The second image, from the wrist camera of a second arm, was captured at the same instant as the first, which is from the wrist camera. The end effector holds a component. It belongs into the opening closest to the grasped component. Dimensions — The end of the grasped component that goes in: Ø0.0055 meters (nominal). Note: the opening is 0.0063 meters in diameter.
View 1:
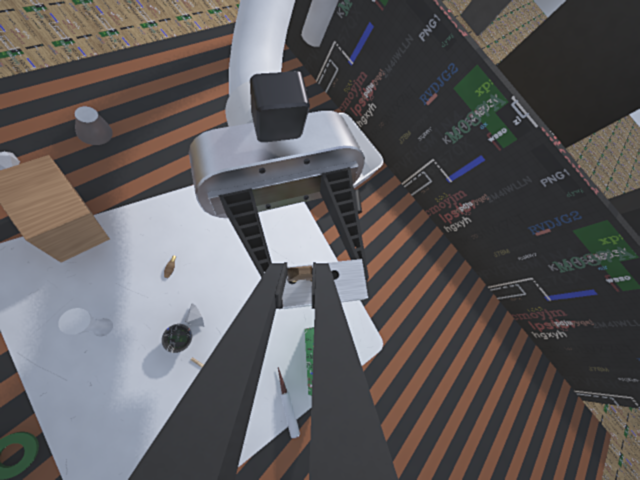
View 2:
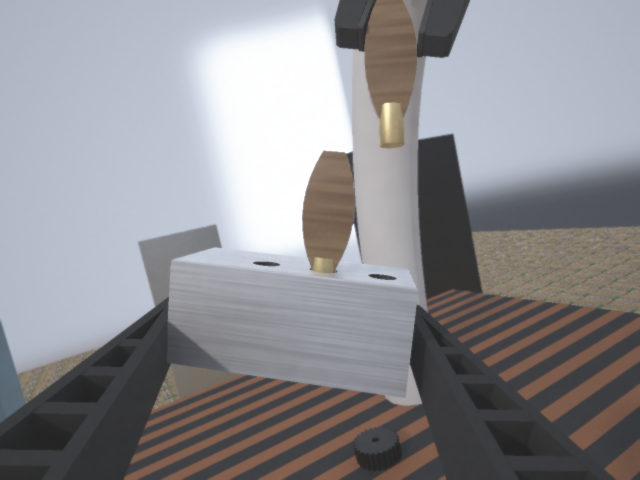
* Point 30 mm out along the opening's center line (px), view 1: (291, 271)
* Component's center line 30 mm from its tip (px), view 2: (388, 7)
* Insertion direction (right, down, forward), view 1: [-0.08, 0.26, 0.96]
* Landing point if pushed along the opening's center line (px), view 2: (378, 274)
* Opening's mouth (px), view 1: (292, 279)
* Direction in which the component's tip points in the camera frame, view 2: [0.02, 1.00, 0.01]
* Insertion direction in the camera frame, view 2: [-0.09, 0.99, 0.10]
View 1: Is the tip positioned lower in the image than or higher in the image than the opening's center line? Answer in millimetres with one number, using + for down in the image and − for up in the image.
2.4
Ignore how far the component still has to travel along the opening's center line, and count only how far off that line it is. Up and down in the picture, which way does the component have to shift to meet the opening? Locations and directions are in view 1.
Up
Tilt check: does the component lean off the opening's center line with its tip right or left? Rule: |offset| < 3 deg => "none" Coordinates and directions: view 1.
Left
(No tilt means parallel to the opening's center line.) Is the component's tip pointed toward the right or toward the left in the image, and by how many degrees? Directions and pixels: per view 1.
Toward the left, 8°
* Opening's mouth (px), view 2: (382, 276)
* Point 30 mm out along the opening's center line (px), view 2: (397, 137)
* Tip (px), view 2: (391, 145)
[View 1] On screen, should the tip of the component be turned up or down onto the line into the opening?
down
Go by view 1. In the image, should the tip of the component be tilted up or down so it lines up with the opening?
down
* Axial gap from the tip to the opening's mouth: 28.5 mm
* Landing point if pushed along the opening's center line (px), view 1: (294, 283)
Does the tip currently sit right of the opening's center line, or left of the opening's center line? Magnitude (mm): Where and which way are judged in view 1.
Right, 1.2 mm
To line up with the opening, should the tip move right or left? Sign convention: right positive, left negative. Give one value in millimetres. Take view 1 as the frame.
-1.2
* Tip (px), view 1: (294, 276)
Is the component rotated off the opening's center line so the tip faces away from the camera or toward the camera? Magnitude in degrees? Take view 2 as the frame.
Toward, 4 deg
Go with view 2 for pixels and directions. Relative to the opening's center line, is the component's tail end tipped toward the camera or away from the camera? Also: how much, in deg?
Away, 4 deg
